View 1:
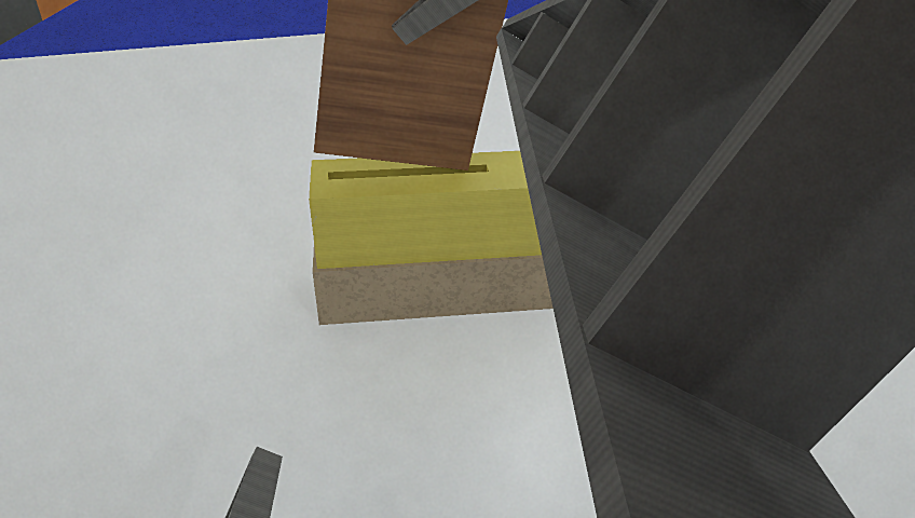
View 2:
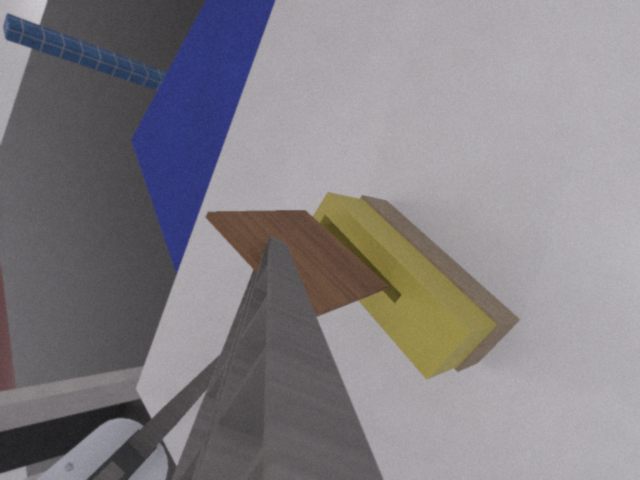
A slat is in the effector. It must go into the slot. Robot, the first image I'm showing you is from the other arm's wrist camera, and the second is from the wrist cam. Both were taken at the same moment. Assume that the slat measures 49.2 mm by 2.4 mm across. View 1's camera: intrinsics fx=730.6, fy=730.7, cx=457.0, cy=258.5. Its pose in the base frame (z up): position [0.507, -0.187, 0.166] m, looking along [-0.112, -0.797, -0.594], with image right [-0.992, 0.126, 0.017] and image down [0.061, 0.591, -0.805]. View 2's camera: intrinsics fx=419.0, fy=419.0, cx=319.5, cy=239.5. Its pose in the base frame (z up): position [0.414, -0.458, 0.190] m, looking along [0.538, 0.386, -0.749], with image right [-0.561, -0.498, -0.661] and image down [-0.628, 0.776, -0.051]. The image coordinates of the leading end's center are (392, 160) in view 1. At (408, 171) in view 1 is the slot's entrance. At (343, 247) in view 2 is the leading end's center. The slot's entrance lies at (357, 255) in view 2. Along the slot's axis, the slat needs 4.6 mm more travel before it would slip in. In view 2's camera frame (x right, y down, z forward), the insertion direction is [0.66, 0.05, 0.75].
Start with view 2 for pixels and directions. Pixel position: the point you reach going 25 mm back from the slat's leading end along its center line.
(308, 253)
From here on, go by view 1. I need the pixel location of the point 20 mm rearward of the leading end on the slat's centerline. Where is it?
(402, 102)
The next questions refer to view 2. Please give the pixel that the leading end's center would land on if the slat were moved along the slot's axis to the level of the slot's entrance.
(349, 248)
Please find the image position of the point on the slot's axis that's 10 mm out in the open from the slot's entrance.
(342, 255)
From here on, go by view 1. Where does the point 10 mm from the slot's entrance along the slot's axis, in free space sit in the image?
(407, 144)
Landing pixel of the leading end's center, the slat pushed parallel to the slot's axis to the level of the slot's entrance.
(392, 172)
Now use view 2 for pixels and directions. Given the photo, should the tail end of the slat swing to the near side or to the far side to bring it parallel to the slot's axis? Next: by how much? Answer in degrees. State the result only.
8° to the far side
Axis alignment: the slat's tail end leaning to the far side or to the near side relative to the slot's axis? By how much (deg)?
8° to the near side
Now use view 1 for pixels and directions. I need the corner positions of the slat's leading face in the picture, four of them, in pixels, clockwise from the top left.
(313, 149), (467, 167), (468, 170), (313, 153)
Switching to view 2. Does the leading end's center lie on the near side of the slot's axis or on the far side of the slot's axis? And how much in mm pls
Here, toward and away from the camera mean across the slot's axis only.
4.1 mm to the far side
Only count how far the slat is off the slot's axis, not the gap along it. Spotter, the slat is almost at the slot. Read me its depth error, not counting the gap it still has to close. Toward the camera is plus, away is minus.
-4.1 mm
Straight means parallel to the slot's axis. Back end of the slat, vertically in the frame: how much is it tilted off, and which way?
7°, down
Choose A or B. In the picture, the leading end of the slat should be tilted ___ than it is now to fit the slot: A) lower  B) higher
A
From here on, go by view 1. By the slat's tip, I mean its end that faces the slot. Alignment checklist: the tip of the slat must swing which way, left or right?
right
